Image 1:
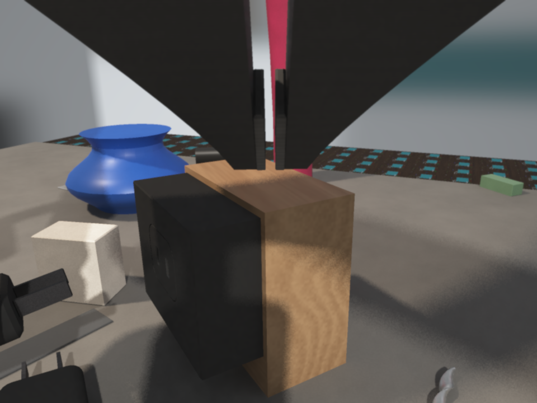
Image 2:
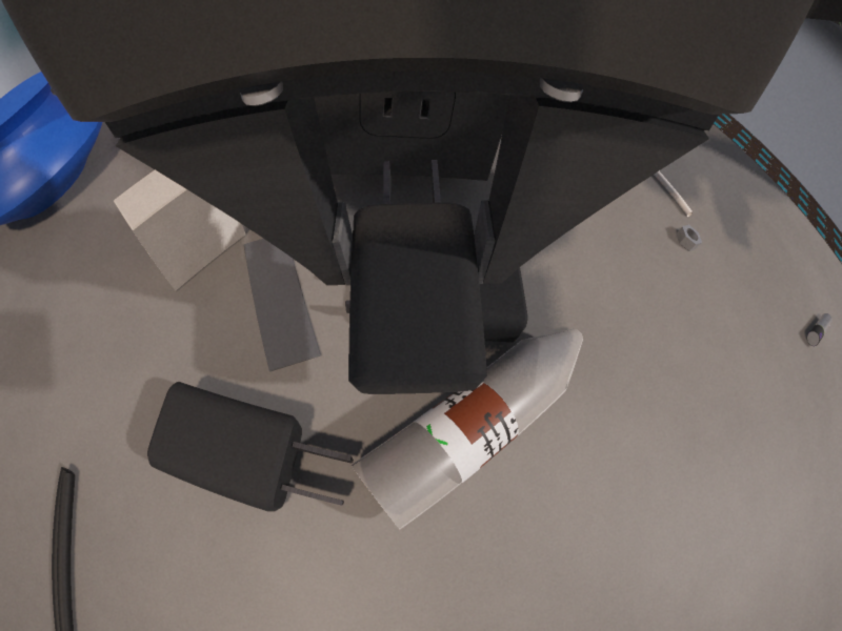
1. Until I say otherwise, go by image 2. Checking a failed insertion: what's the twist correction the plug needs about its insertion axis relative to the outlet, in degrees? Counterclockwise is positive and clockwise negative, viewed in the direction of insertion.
-6°

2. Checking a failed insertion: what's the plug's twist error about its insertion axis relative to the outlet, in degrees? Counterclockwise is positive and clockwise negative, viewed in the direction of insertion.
6°

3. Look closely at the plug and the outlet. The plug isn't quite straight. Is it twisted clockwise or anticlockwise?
anticlockwise

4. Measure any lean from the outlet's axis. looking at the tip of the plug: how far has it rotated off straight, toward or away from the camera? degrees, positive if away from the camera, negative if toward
-10°

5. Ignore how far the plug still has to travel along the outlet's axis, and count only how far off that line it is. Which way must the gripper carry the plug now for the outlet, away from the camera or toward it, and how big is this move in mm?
Away from the camera, 1.3 mm.

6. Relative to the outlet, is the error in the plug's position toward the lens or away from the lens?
Toward the lens

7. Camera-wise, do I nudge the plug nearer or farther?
farther
